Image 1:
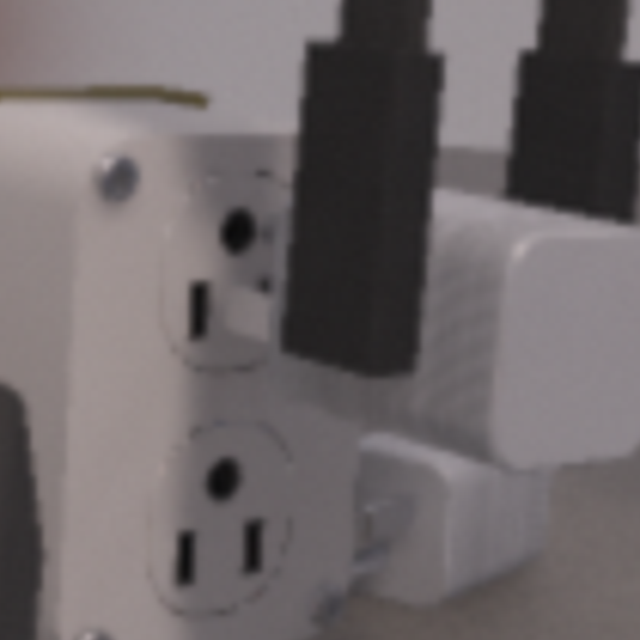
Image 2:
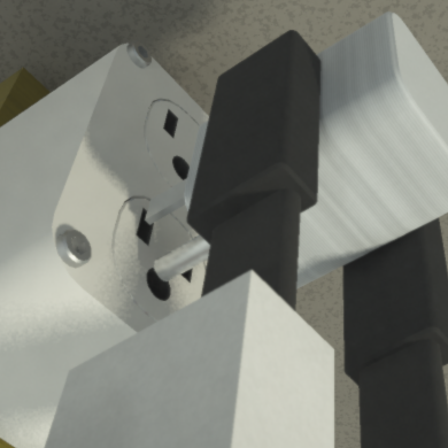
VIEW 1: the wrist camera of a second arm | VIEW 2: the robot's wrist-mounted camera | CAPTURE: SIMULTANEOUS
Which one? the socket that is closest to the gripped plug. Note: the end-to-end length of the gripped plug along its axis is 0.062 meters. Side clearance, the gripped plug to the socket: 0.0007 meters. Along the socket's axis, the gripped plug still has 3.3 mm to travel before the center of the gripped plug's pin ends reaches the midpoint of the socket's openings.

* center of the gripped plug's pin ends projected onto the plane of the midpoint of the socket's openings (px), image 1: (251, 265)
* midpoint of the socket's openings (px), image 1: (236, 272)
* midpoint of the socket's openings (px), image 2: (163, 262)
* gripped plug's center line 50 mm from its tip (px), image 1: (515, 332)
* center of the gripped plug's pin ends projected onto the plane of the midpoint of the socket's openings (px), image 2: (152, 257)
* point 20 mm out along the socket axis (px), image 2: (241, 218)
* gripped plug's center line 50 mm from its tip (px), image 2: (379, 130)
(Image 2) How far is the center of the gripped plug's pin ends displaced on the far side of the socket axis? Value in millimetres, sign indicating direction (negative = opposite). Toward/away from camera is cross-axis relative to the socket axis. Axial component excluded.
-2
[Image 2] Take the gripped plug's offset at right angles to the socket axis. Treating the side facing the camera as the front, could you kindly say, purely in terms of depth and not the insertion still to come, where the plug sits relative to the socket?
In front of it
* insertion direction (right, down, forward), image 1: [-0.66, -0.17, 0.73]
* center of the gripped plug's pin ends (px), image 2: (165, 250)
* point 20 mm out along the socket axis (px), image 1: (328, 295)
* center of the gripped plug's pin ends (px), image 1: (266, 269)
